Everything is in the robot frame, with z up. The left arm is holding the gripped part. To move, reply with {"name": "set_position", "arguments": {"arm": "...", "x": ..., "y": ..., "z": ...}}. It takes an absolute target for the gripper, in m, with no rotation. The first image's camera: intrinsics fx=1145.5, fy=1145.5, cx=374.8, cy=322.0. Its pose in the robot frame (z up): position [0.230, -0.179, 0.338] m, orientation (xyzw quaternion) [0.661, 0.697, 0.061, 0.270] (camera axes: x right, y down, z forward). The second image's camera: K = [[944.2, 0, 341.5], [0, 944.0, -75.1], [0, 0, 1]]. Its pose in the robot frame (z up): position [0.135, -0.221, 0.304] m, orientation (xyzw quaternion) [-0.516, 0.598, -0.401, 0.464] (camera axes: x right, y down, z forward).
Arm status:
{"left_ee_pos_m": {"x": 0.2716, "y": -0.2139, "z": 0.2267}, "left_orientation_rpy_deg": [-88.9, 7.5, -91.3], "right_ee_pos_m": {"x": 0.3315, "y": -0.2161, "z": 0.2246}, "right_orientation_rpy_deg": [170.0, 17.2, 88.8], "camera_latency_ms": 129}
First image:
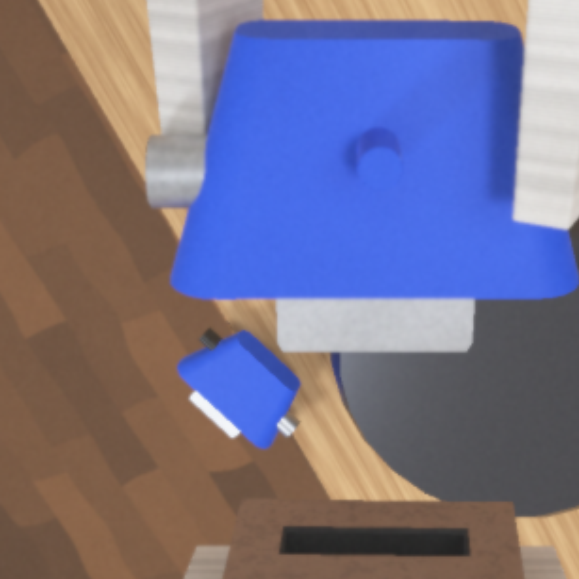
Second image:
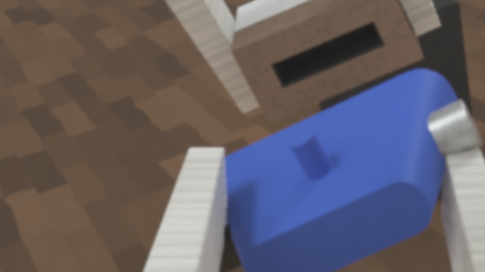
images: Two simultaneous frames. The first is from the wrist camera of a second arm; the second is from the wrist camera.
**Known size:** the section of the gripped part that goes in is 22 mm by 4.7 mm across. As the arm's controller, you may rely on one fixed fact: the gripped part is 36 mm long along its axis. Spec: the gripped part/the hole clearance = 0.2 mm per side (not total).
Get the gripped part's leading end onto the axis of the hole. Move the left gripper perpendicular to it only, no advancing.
{"name": "set_position", "arguments": {"arm": "left", "x": 0.2715, "y": -0.2136, "z": 0.2278}}

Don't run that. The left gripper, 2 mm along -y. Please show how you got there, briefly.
Now at {"x": 0.2716, "y": -0.2139, "z": 0.2267}
Move by {"x": 0.0000, "y": -0.0020, "z": 0.0000}
x: 0.2716 + 0.0000 = 0.2716
y: -0.2139 - 0.0020 = -0.2159
z: 0.2267 + 0.0000 = 0.2267
So: {"name": "set_position", "arguments": {"arm": "left", "x": 0.2716, "y": -0.2159, "z": 0.2267}}
